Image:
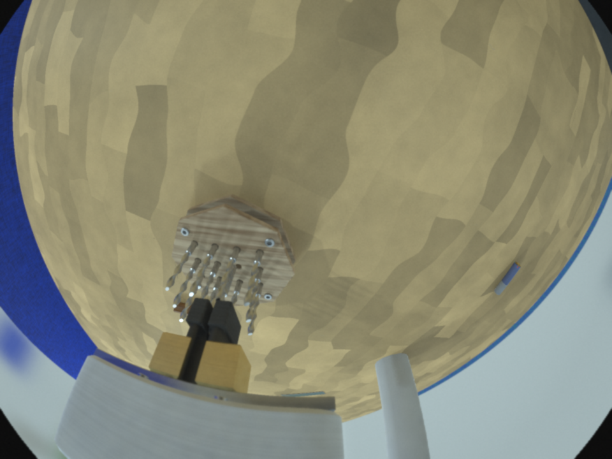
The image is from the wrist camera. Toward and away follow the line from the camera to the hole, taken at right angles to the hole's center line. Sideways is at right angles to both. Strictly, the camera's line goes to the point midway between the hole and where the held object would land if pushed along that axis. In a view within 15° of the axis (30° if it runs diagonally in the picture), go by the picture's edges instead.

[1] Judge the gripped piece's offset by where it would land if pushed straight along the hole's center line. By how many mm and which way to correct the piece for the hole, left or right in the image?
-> 3 mm right
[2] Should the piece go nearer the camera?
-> No
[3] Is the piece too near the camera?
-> Yes
